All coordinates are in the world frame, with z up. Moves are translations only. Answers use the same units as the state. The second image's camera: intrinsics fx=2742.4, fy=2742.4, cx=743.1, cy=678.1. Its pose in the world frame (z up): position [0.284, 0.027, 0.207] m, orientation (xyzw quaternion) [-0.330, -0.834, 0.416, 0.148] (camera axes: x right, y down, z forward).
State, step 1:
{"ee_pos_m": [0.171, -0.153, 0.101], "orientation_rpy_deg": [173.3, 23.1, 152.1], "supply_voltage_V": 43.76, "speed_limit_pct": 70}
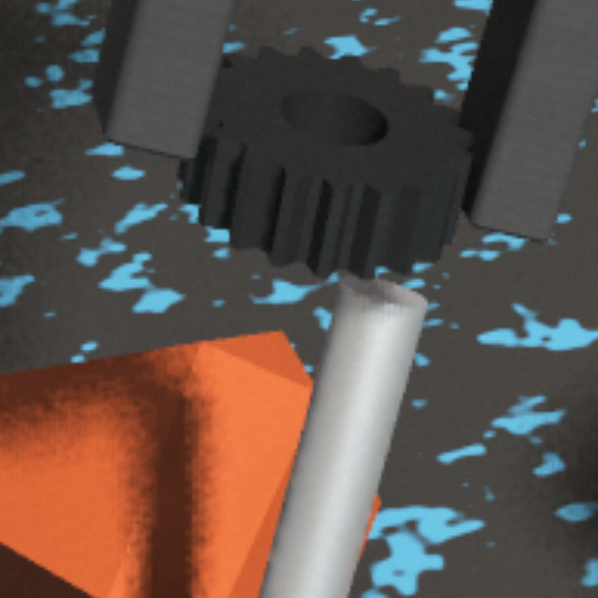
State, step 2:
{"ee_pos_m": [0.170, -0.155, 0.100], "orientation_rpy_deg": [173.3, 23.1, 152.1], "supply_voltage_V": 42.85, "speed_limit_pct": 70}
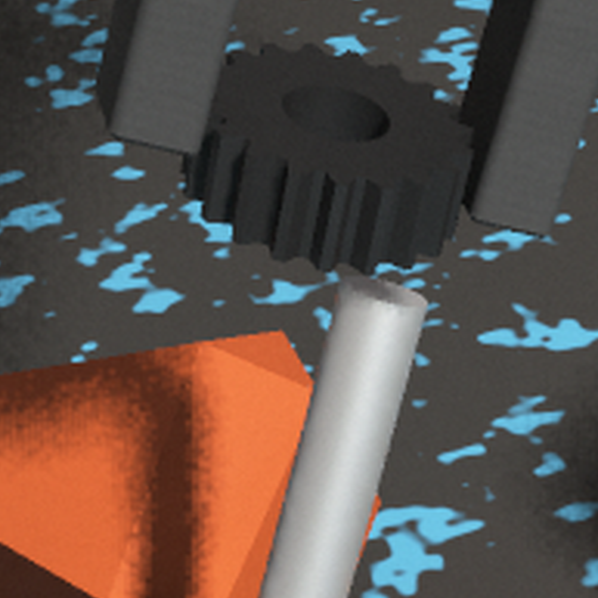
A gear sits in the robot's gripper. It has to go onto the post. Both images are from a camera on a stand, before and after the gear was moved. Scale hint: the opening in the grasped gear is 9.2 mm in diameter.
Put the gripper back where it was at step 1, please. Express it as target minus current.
[0.001, 0.002, 0.001]
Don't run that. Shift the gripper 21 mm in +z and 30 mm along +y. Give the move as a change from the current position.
[0.000, 0.030, 0.021]
